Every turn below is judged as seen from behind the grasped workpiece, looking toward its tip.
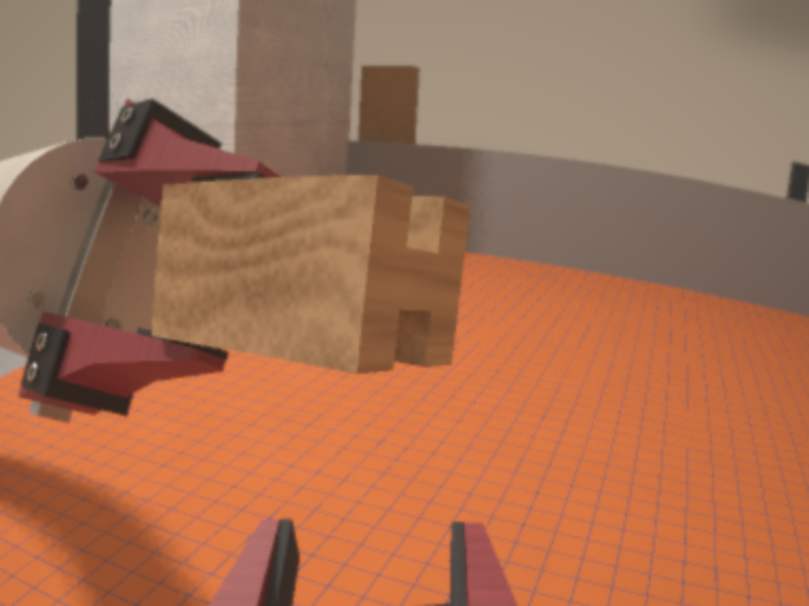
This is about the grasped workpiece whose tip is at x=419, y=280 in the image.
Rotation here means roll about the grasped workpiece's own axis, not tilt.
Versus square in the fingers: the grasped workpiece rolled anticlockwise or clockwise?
clockwise

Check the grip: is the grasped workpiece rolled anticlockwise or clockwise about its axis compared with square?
clockwise
